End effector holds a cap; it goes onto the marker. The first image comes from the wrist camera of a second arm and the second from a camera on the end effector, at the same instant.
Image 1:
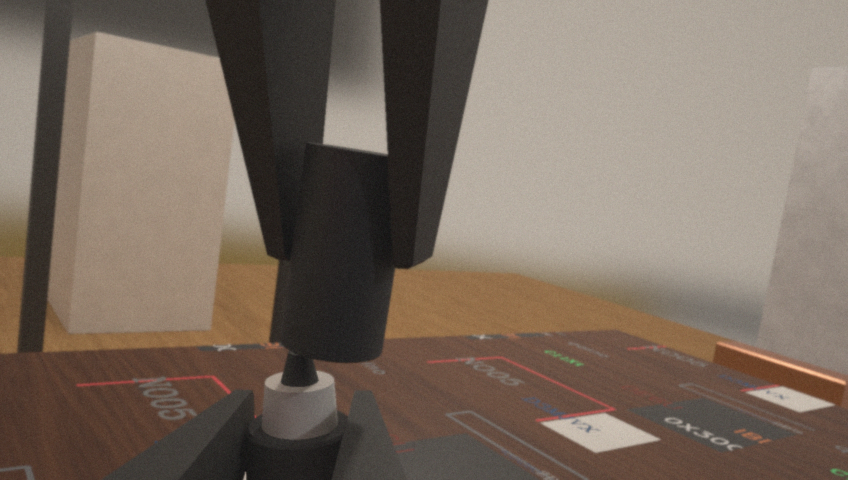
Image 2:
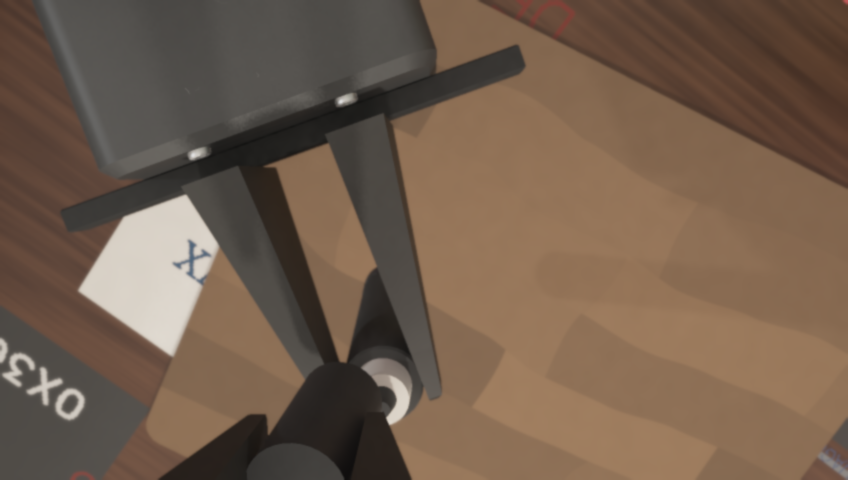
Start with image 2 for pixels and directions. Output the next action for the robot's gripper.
Swing the cap's back end 7° right and 3° towards the camera, pivoting on its leading end. Shift the cap 9.1 mm right and 2.7 mm away from the camera. Then guide it straight on.
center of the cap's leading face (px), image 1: [331, 345]
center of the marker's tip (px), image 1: [299, 351]
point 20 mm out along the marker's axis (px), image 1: [298, 247]
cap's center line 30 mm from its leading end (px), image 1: [355, 181]
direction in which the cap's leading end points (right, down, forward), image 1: [-0.16, 0.98, 0.14]
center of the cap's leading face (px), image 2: [341, 399]
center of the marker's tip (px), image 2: [380, 410]
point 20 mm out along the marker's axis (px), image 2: [376, 453]
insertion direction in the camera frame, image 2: [-0.02, -0.19, 0.98]
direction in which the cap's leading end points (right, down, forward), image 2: [0.11, -0.23, 0.97]
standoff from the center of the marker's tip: 3.1 mm
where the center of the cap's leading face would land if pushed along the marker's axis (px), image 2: [342, 394]
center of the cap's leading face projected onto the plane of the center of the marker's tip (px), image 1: [331, 362]
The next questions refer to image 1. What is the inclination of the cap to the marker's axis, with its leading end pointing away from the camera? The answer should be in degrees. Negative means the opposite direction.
2
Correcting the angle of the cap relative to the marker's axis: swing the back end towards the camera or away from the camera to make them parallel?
away
